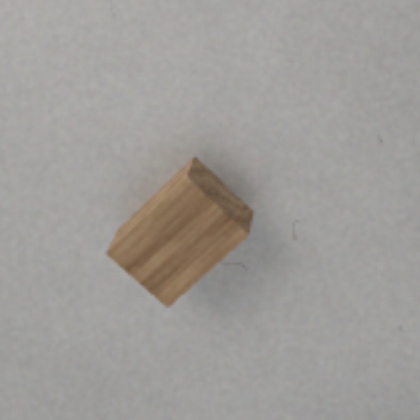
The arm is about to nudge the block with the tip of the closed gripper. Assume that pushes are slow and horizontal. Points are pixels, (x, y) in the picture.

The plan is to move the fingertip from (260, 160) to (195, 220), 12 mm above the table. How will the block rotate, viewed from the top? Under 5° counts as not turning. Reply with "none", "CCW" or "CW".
none
